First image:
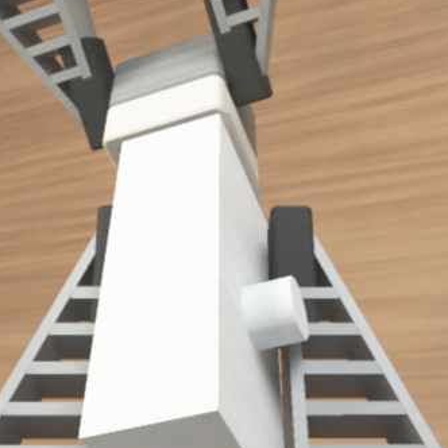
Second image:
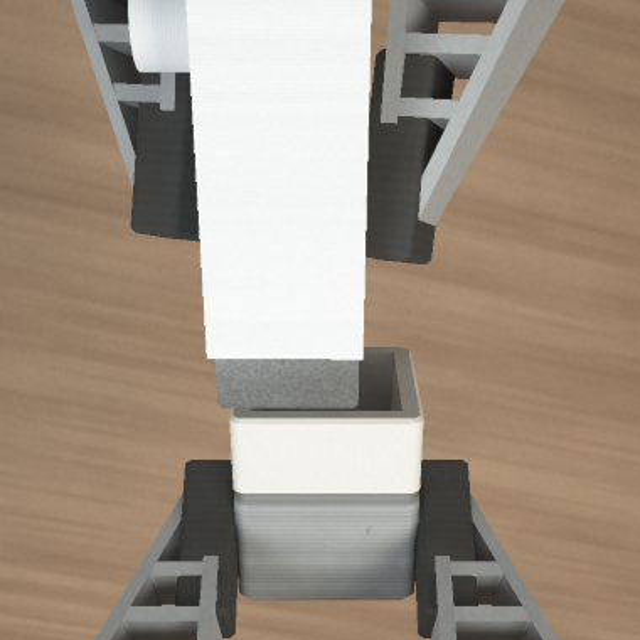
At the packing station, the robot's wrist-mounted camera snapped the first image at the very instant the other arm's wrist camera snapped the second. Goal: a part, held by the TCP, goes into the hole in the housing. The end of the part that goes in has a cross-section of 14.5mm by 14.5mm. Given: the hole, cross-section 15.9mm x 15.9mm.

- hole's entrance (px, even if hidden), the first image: [183, 171]
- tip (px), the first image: [201, 158]
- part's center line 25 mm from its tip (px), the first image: [197, 271]
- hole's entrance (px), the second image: [326, 380]
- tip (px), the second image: [290, 381]
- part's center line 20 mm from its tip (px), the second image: [287, 196]
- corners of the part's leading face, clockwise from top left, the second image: [232, 356], [351, 357], [354, 408], [221, 408]
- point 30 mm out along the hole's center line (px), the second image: [326, 95]
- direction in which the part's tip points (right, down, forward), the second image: [0.00, 0.86, 0.50]
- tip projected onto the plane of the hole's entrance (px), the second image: [290, 388]
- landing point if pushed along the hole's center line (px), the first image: [201, 155]

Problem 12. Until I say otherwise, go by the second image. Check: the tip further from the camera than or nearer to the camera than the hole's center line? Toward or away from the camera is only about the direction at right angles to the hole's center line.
nearer

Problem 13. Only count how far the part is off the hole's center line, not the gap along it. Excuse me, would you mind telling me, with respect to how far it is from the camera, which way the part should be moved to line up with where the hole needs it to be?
Farther from the camera

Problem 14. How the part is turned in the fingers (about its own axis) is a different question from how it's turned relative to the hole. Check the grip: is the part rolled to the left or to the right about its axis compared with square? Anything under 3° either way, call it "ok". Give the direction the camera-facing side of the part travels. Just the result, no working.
right

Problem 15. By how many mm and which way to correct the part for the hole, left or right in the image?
4.0 mm right

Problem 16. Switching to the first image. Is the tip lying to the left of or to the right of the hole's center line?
right

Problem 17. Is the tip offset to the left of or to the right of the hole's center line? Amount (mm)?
2.9 mm right
